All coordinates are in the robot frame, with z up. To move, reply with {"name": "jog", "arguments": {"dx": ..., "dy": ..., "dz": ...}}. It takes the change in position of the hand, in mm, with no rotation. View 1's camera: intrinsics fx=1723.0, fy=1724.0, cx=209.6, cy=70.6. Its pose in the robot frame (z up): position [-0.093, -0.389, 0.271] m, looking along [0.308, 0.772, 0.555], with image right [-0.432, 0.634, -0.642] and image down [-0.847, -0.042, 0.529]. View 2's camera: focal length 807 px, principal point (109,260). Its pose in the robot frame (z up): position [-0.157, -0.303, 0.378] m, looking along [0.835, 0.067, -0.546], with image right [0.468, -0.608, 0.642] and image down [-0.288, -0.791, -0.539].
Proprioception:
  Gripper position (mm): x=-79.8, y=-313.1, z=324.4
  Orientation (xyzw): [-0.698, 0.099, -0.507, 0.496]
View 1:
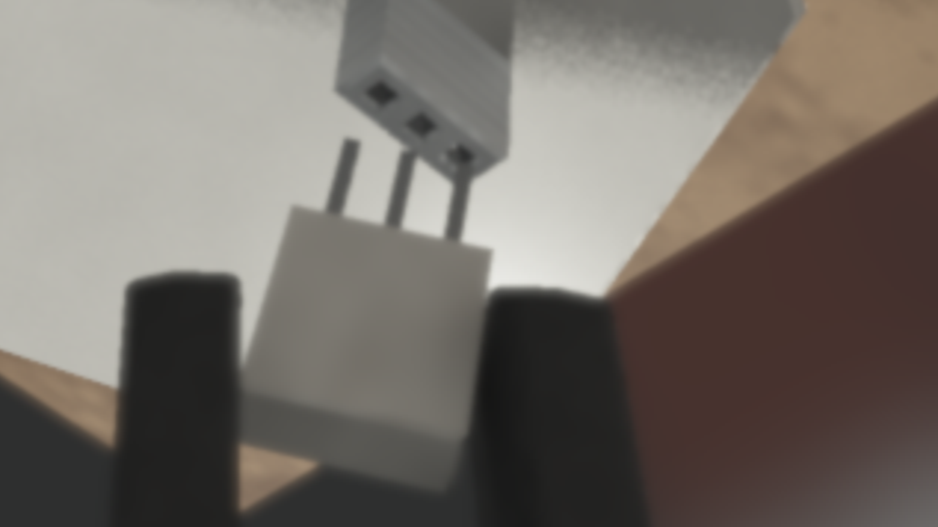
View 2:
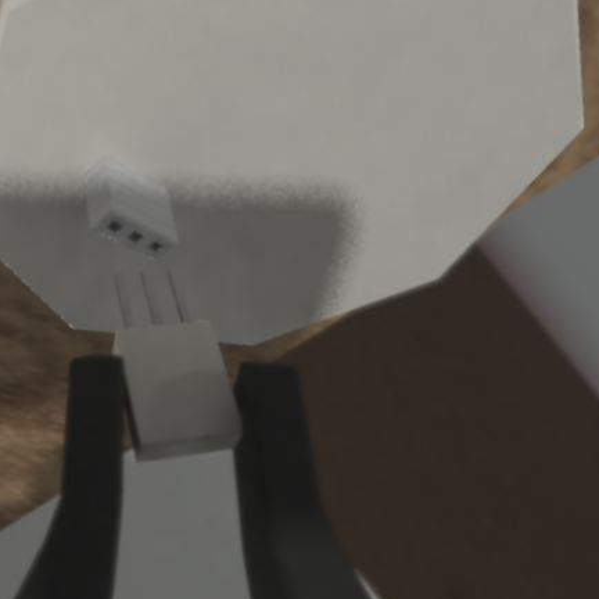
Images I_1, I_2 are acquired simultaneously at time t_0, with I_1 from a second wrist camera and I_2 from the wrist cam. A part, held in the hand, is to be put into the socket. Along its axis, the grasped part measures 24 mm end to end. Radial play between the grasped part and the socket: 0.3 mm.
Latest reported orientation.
[-0.698, 0.099, -0.507, 0.496]

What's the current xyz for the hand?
x=-79.8, y=-313.1, z=324.4
